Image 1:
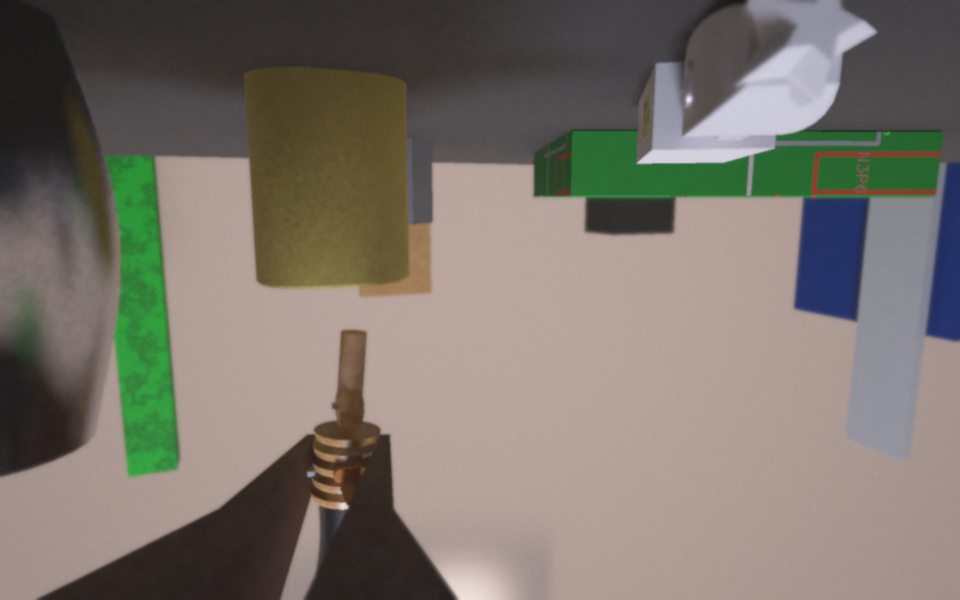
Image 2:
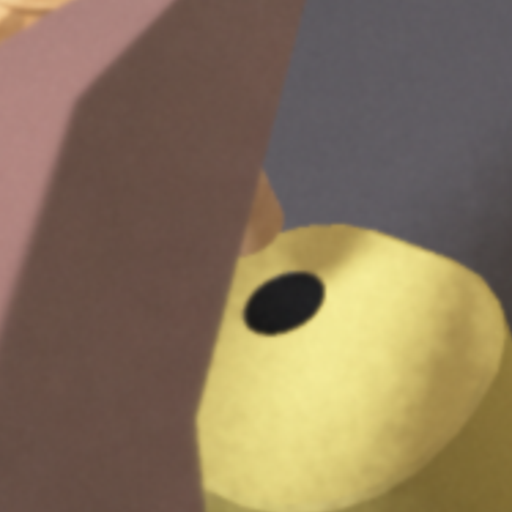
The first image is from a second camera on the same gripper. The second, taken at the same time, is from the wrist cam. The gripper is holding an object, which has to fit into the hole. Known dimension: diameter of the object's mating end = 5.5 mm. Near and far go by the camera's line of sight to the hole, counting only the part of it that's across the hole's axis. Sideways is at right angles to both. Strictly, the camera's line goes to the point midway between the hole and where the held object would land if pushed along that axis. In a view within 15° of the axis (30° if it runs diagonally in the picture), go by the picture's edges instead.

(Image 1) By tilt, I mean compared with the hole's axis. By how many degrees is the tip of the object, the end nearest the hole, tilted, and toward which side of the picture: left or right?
5.4° to the right
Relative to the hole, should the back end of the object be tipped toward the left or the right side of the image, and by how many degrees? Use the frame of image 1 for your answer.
Toward the right side, 5.4 degrees
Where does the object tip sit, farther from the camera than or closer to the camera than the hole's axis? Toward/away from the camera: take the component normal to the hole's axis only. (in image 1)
closer
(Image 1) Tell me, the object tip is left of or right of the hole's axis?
left
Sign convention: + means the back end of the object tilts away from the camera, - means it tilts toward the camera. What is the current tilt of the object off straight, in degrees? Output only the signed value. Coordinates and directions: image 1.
-4.4
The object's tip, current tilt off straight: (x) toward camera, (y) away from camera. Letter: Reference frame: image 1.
y
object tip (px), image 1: (354, 331)
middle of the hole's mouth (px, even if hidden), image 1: (359, 276)
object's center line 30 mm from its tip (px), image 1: (345, 468)
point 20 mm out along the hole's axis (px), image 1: (362, 367)
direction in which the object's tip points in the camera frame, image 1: [0.08, -1.00, -0.06]
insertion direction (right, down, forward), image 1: [0.00, -0.99, -0.15]
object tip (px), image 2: (246, 228)
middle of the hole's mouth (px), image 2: (284, 302)
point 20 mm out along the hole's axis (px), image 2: (200, 141)
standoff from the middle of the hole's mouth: 12 mm
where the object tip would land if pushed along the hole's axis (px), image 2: (293, 318)
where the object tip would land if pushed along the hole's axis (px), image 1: (352, 276)
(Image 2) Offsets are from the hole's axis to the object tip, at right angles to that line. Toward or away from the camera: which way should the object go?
Away from the camera
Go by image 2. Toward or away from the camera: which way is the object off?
Toward the camera
